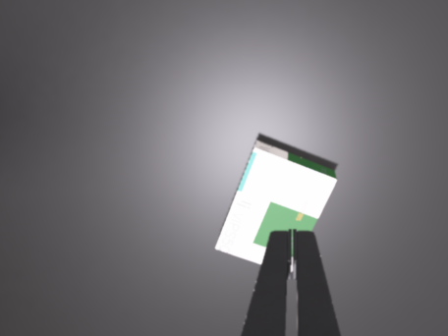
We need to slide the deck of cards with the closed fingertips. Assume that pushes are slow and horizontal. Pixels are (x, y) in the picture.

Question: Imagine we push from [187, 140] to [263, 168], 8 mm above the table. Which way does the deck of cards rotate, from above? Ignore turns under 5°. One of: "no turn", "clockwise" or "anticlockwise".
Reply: clockwise
